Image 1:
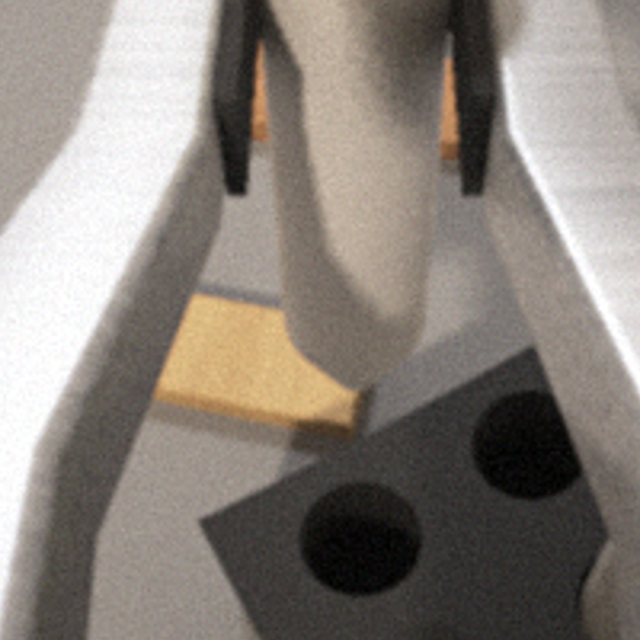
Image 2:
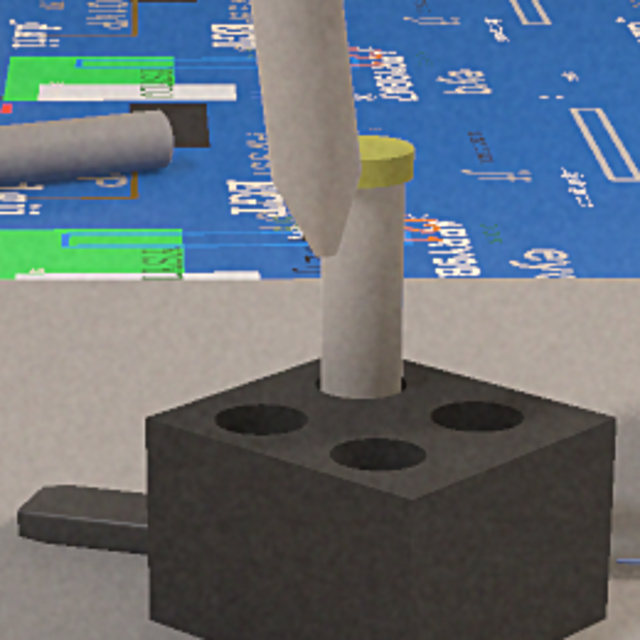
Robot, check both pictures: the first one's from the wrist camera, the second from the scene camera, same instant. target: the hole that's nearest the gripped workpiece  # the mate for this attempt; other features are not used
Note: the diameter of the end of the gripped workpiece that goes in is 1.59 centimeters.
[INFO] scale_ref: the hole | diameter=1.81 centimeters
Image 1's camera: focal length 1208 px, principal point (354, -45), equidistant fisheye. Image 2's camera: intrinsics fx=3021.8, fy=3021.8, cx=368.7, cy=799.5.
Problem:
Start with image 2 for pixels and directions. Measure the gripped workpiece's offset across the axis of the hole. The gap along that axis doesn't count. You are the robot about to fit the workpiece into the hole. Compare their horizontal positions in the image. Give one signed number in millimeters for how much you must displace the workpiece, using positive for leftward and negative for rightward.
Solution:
-10 mm
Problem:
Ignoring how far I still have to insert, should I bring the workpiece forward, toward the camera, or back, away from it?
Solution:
I should bring it back.
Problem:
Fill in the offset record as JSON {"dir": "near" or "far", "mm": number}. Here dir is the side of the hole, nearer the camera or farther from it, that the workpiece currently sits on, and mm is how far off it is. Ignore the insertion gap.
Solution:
{"dir": "near", "mm": 3}
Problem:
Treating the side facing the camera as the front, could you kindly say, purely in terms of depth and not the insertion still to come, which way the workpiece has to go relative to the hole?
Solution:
Toward the back
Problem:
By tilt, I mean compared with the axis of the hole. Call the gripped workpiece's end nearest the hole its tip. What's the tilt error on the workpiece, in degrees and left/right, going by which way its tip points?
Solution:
7° right
